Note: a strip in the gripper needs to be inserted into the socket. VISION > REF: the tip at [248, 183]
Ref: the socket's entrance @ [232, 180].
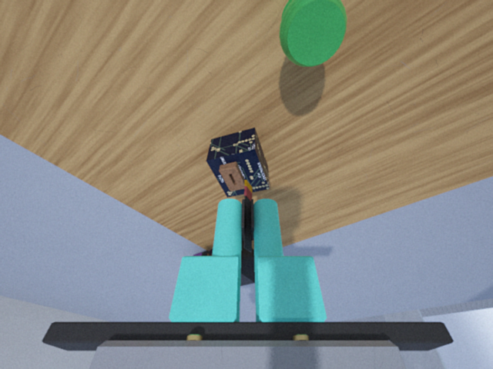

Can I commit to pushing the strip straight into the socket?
No. Swing the strip's rear end 15° closer to the camera, pivoting on its tip. Roll it 2° clockwise, as seen from its rear end. Move the strip 10 mm left and 8 mm farther from the camera. Then guide it straight in.
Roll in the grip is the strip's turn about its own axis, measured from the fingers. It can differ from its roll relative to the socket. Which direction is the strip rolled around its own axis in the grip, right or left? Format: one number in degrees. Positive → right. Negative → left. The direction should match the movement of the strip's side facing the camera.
-21
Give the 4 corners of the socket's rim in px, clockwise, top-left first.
[228, 174], [231, 174], [236, 185], [234, 185]
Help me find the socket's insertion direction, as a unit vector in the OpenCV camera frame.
[0.02, -0.70, 0.71]
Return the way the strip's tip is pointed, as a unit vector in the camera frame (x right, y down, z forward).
[0.01, -0.87, 0.50]
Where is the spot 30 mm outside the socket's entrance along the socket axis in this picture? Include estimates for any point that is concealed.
[229, 218]
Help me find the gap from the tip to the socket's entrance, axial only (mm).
11 mm
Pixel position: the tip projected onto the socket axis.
[231, 192]
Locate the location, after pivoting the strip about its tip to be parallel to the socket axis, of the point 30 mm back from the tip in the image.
[247, 227]
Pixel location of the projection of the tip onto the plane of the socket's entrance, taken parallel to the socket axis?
[248, 171]
